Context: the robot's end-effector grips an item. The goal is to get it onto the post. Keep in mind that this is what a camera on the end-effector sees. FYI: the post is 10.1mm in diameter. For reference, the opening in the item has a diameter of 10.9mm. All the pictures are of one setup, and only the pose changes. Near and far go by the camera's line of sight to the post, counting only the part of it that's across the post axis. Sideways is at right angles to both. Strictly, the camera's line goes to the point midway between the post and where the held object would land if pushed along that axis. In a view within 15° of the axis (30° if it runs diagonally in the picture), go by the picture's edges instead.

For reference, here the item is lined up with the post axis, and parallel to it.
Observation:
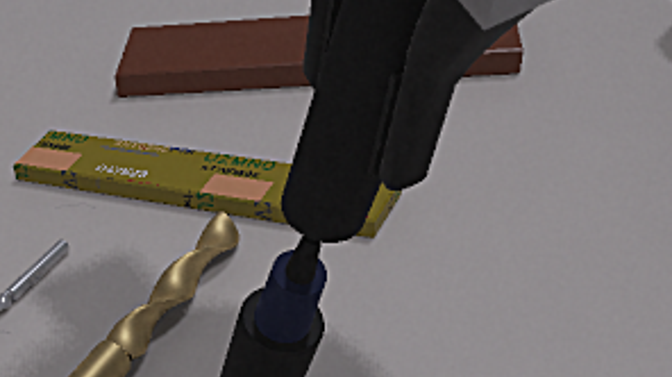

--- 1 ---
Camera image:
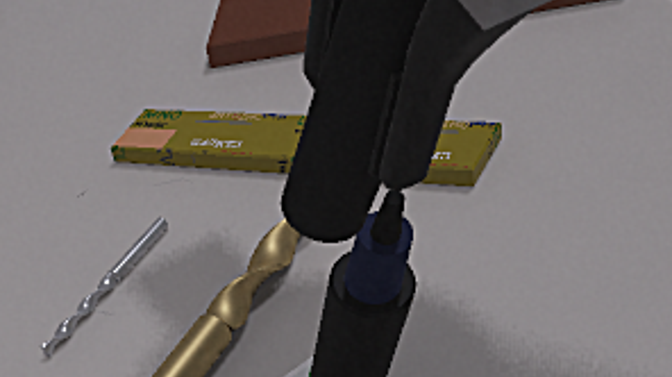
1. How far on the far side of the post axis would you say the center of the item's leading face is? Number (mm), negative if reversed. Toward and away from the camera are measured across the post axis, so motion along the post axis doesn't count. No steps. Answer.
-8.9
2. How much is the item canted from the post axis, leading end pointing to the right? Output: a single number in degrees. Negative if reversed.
-7
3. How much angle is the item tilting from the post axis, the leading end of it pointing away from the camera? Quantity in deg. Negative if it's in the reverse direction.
-4
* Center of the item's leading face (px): (322, 209)
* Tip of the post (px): (395, 197)

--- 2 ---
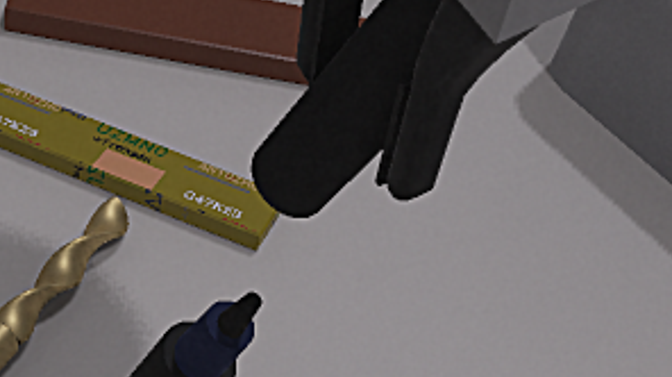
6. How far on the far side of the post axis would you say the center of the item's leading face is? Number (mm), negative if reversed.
+7.2
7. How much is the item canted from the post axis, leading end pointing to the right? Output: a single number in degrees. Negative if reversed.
-3
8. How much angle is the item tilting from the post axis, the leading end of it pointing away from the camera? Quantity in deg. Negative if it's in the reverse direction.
+2
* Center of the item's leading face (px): (288, 179)
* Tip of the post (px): (253, 300)

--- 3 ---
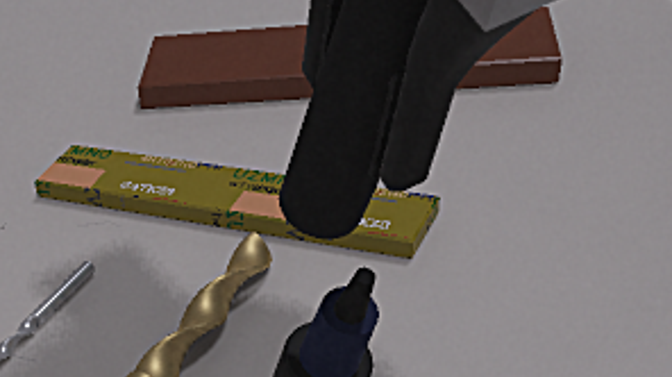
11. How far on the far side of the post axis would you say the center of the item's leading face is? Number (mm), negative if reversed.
+9.2
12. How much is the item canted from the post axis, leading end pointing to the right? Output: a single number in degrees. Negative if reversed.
-2
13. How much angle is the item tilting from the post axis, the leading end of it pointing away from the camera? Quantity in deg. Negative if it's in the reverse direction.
+1
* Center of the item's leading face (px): (320, 205)
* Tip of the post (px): (365, 275)

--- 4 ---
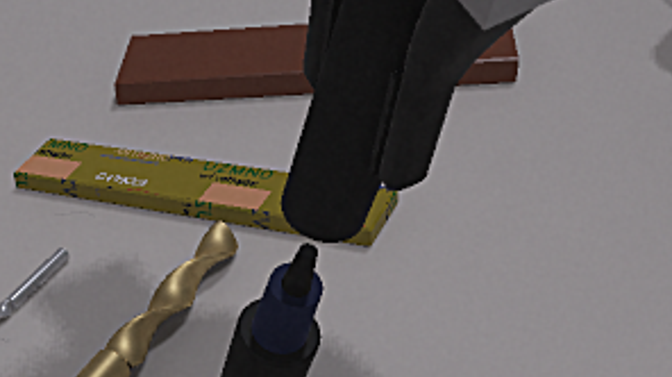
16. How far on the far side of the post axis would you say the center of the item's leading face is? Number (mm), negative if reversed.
+0.2
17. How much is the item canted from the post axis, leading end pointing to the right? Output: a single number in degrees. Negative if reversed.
0
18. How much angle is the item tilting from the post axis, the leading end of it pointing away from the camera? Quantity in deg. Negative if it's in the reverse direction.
0
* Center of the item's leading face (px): (322, 209)
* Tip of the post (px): (308, 251)
